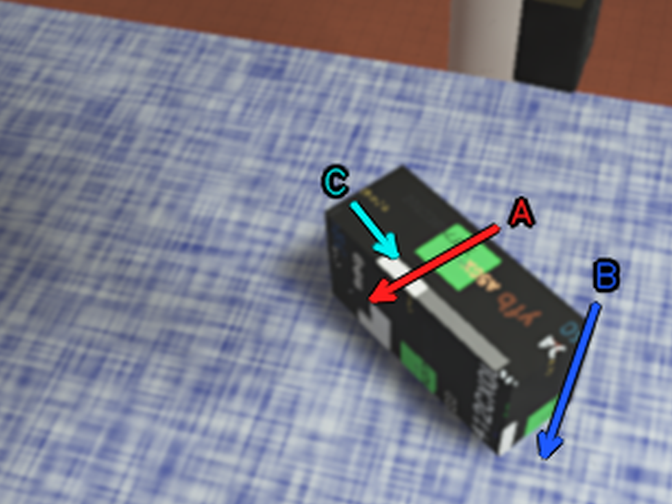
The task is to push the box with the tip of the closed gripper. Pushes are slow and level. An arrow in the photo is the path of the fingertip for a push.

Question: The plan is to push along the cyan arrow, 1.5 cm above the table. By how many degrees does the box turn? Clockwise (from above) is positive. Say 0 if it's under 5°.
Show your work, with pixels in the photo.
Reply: The push goes from (354, 205) to (394, 254).
In the photo, it goes mostly down.
The center of mass is at (450, 308). Projected to the push's height, it's at (449, 322).
The push's line passes through the center of mass.
Pushing down, through the center of mass, slides it with almost no turn.
Answer: 0
